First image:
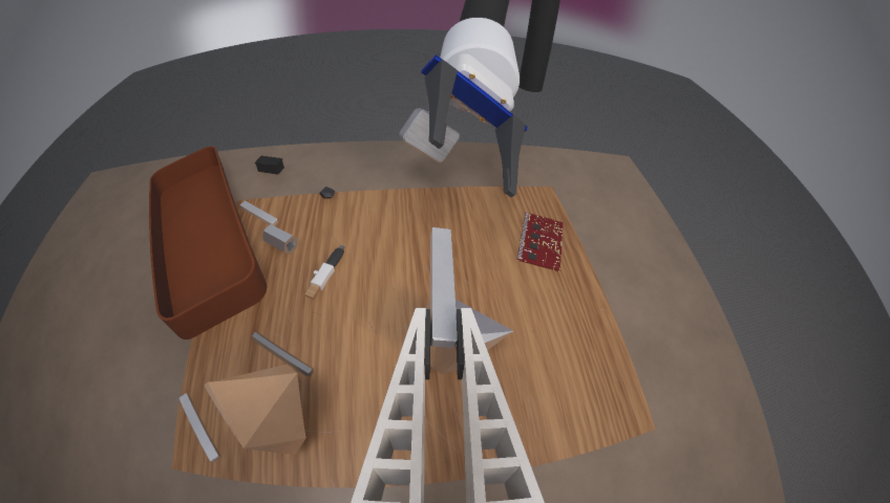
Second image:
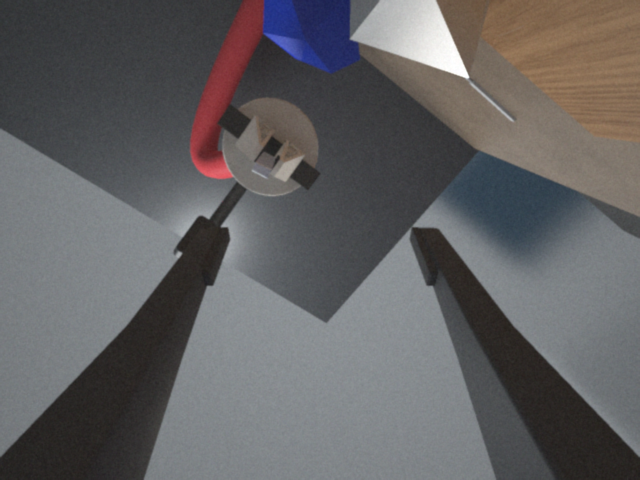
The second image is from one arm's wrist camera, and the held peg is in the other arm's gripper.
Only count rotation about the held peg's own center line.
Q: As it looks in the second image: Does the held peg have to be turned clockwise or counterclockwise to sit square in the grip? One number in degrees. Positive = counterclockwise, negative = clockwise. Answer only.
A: -9

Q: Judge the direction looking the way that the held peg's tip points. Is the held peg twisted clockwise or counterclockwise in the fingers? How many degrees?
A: 9° clockwise

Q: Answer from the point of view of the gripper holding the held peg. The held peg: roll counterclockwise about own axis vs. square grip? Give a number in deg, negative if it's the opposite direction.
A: -9

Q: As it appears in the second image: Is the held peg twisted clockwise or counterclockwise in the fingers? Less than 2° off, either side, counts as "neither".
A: counterclockwise
